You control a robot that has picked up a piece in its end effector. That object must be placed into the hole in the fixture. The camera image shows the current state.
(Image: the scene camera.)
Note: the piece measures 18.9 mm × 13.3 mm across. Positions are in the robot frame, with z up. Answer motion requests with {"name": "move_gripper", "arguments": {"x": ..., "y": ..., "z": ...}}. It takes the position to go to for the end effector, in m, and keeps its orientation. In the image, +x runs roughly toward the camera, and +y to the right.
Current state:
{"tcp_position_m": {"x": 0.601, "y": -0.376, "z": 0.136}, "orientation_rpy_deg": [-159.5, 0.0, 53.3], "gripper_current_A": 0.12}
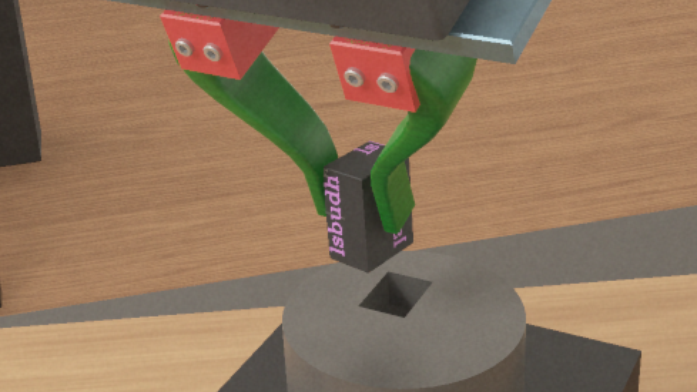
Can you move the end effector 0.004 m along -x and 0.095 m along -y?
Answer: {"name": "move_gripper", "arguments": {"x": 0.597, "y": -0.471, "z": 0.136}}

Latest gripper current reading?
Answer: 0.12 A

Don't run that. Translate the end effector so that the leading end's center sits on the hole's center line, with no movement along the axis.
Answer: {"name": "move_gripper", "arguments": {"x": 0.593, "y": -0.369, "z": 0.136}}
